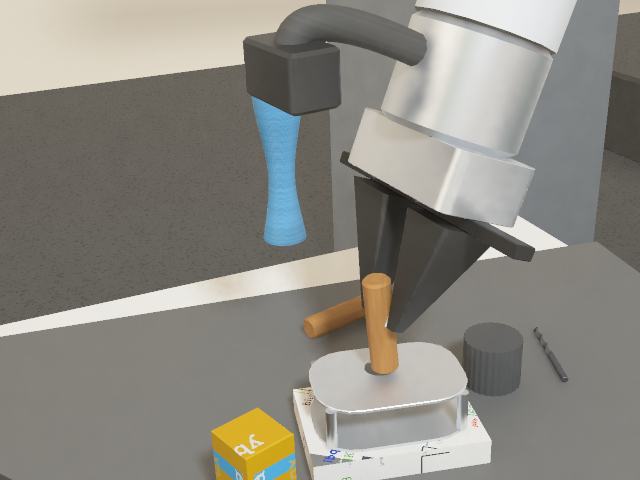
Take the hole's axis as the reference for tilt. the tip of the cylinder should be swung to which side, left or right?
left

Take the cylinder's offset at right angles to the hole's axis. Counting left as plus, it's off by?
-2.8 mm

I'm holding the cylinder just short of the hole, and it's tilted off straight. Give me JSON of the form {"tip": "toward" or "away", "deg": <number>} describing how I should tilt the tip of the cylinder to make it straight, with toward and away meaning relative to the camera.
{"tip": "toward", "deg": 3}

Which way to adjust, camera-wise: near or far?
Far.

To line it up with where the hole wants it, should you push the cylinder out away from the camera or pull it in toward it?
Push out
